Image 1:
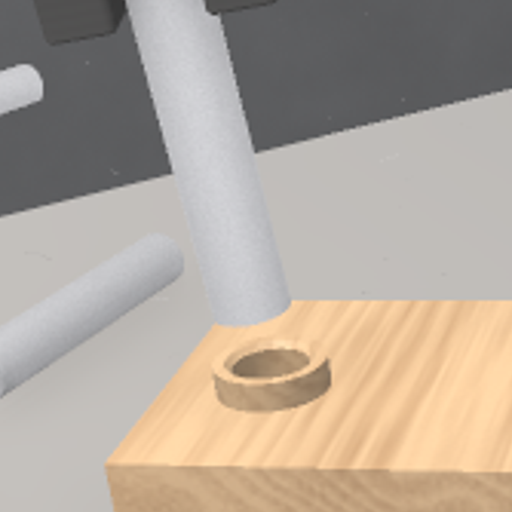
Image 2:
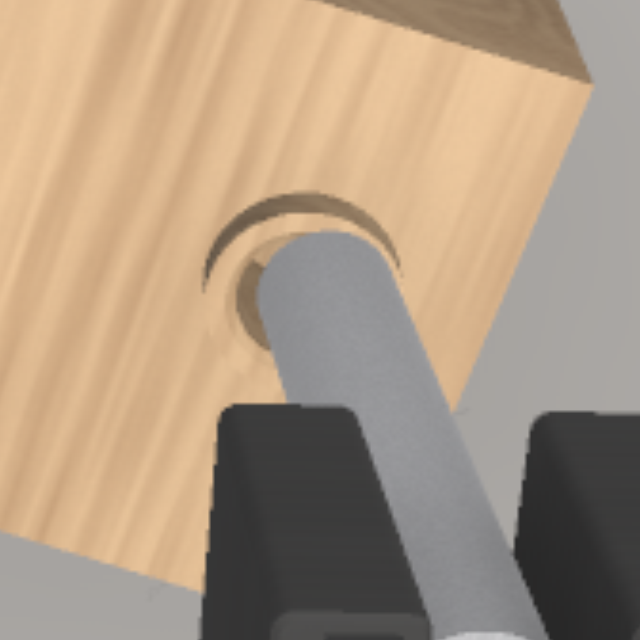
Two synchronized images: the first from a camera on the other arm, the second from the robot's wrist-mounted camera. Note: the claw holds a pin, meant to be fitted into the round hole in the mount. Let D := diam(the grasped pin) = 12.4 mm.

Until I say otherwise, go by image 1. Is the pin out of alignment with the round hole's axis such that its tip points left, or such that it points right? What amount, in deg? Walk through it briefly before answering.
Tip at (252, 310)
30 mm back along its center line: (204, 127)
If it were straight, that would be at (224, 124)
The difference has a component of 20.1 px left
At about 6.81 px/mm, that's 20.1 / 6.81 = 3.0 mm
Its rear end leans asin(3.0 / 30) = 6° that way, so its tip points right
So: Right, 6 deg

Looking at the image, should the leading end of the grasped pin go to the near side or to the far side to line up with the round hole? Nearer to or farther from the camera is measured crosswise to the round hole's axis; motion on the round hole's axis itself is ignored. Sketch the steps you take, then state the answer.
Image 1: tip at (252, 310), round hole at (270, 359)
Image 2: tip at (325, 293), round hole at (303, 303)
Let g be the gap along the axis, d the offset away from image 1's camera, and s the offset to the right in image 1
s ≈ -1.5 mm
In image 1 it looks 8.0 mm out along the axis: 0.91 g + 0.4 d = 8.0
In image 2 it looks -0.8 mm out along the axis: 0.42 g + 0.91 d - 0.07 s = -0.8
Solving: g = 11.6 mm, d = -6.3 mm
So: Far side

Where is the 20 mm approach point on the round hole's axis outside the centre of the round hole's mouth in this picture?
(252, 244)

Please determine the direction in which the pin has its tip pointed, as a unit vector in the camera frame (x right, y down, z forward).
[0.16, 0.87, 0.47]

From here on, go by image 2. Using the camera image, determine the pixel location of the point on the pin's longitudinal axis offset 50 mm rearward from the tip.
(428, 575)

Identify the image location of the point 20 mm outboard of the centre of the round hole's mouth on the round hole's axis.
(313, 397)

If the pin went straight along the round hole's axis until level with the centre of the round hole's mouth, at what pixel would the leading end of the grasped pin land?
(319, 243)

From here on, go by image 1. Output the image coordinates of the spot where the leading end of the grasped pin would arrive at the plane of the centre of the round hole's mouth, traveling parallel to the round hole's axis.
(262, 376)

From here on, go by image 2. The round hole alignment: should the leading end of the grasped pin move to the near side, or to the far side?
Far side
